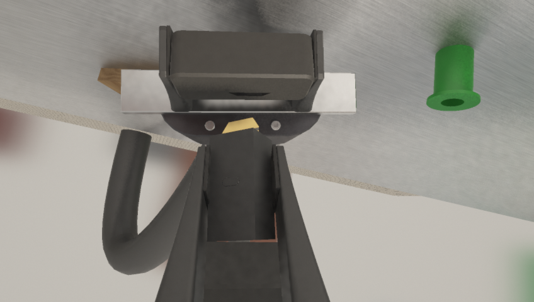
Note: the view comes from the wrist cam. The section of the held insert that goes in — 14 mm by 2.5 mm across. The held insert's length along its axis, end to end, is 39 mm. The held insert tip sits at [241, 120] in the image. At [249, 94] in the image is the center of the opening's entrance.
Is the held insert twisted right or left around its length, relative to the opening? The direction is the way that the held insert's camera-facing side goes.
left
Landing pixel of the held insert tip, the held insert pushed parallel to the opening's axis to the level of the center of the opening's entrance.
[241, 89]
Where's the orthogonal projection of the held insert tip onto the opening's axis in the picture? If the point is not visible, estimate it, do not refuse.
[250, 124]
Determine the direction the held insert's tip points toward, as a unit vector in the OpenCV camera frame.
[-0.03, -0.96, 0.29]
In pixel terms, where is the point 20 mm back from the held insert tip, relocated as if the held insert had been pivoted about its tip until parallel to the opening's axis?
[242, 179]
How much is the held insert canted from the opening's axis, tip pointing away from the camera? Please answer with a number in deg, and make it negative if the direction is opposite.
4
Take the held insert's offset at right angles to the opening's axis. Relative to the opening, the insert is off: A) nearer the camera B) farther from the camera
A
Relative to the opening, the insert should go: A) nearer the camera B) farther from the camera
B
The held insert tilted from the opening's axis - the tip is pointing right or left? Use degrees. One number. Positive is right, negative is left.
0
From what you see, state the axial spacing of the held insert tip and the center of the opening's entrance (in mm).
11.6 mm
